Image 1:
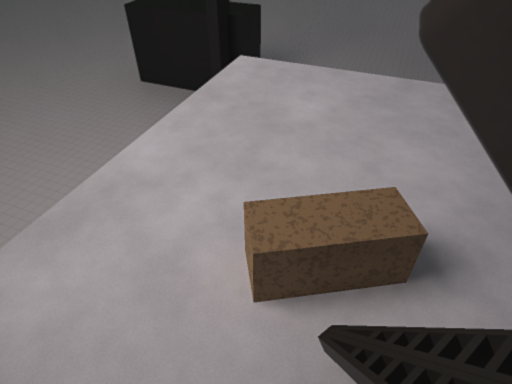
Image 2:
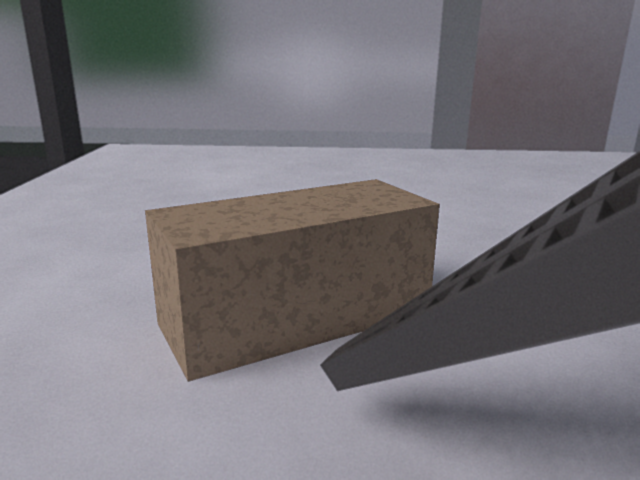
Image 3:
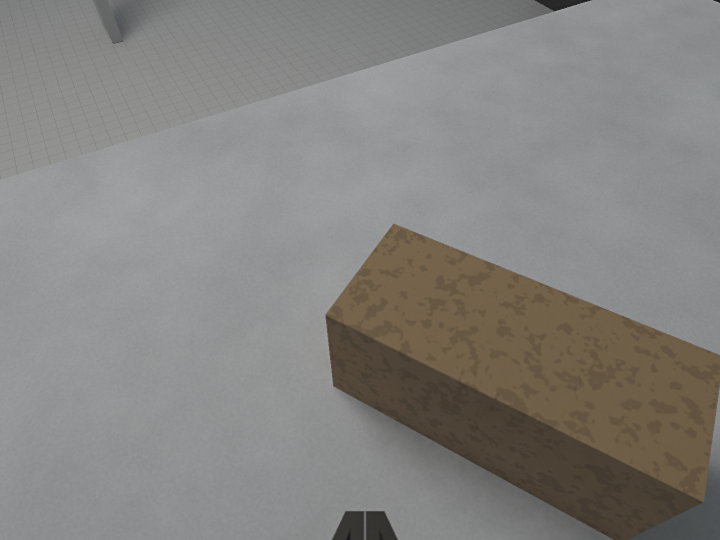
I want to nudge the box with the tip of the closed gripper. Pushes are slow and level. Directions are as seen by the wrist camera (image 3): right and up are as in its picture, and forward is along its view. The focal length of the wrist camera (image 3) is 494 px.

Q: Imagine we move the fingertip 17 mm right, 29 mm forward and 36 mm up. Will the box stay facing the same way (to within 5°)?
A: No

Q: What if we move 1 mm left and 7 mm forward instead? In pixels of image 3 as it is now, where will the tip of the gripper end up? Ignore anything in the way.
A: (359, 510)
